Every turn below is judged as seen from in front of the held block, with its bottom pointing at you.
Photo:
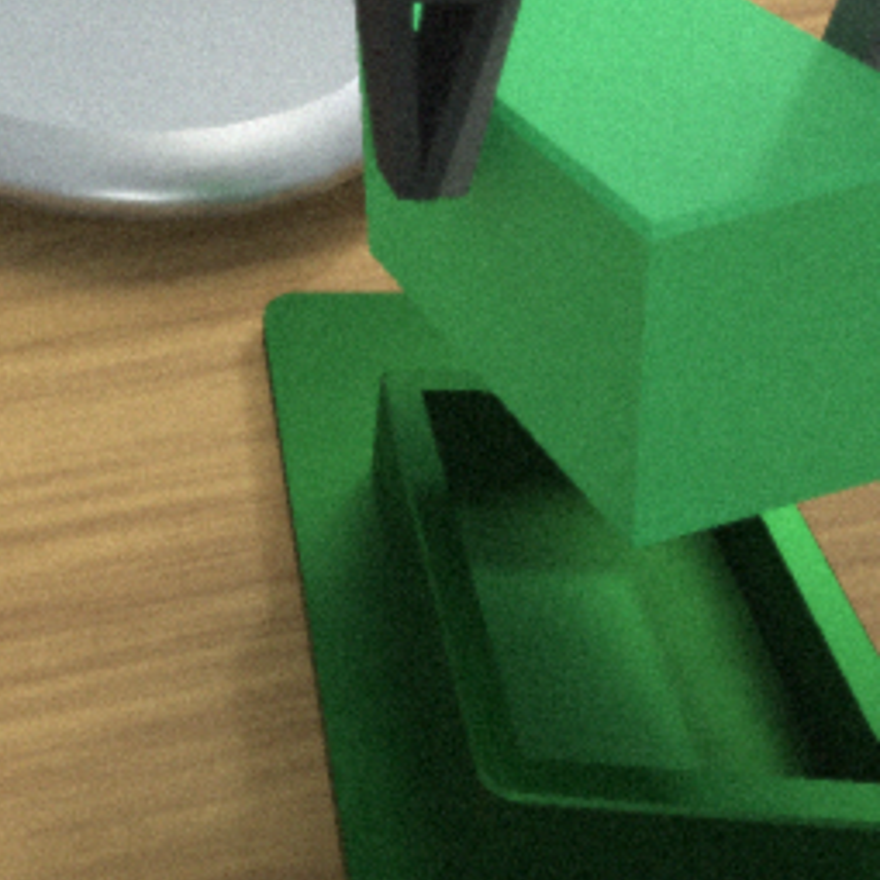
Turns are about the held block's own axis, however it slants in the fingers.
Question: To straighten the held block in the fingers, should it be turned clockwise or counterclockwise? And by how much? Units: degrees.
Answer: Counterclockwise, 7°
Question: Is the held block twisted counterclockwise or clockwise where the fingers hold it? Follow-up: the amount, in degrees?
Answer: Clockwise, 7°
